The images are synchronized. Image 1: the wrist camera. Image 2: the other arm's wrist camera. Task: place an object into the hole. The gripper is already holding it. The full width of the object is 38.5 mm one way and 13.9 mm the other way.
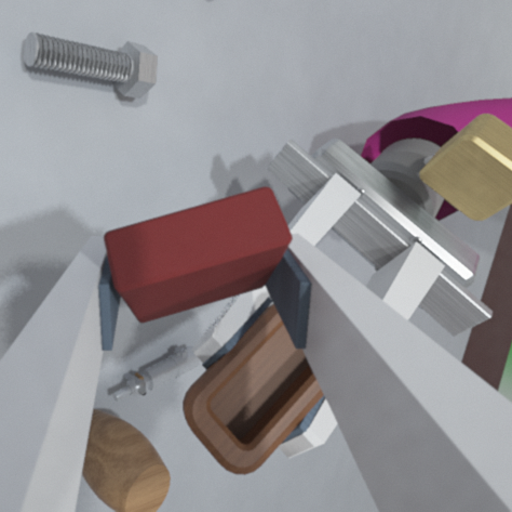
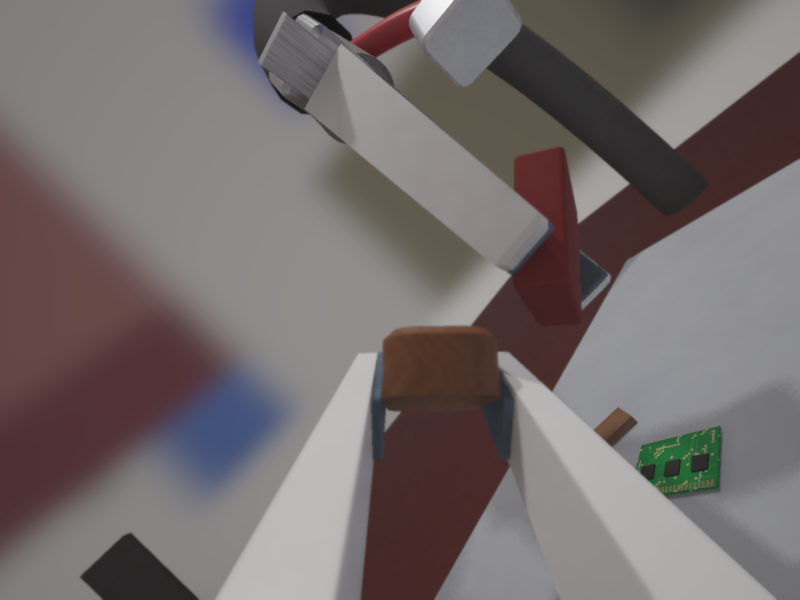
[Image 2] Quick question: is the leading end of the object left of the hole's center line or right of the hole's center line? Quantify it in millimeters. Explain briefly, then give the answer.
Leading end at (551, 308), hole at (434, 347)
Gap along the axis ≈ 11.4 mm
Pushed straight in, it lands at (555, 346)
Its miss has a component of 121.2 px right
Scale that way ≈ 3.6 px/mm
Offset = 121.2 / 3.6 = 33.7 mm
Answer: right, 33.7 mm

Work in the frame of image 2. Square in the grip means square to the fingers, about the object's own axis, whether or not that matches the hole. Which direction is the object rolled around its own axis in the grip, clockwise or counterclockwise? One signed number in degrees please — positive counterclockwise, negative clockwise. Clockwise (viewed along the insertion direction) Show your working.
Across its leading end, its midline runs from (529, 309) to (573, 306)
Square in the fingers, that would run from (531, 310) to (572, 304)
So it's rolled about 15° counterclockwise
Answer: +15

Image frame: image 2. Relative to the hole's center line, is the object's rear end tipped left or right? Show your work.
Leading end at (551, 308)
30 mm back along its center line: (549, 217)
If it were straight, that would be at (540, 217)
The difference has a component of 9.4 px right
At about 3.36 px/mm, that's 9.4 / 3.36 = 2.8 mm
Its rear end leans asin(2.8 / 30) = 5° that way, so its leading end points left
Answer: right

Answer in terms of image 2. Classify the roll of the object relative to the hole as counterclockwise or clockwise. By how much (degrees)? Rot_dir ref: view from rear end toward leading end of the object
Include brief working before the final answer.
Across its leading end, its midline runs from (529, 309) to (573, 306)
Matched to the hole, that would run from (530, 306) to (572, 309)
So it's rolled about 27° clockwise
Answer: clockwise, 27°

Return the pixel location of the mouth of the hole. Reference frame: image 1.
(273, 376)

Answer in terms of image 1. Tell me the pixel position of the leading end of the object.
(195, 283)

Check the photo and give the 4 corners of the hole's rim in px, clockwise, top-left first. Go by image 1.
(298, 309), (337, 348), (246, 449), (207, 405)

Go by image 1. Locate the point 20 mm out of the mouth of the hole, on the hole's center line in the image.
(292, 377)

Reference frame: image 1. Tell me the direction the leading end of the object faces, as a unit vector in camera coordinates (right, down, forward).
[0.08, 0.41, 0.91]

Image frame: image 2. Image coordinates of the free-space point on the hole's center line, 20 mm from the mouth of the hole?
(432, 282)

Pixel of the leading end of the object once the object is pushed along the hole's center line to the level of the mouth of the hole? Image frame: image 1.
(193, 289)

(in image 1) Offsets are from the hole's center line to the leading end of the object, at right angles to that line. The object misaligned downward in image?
No

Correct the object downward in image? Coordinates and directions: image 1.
Yes
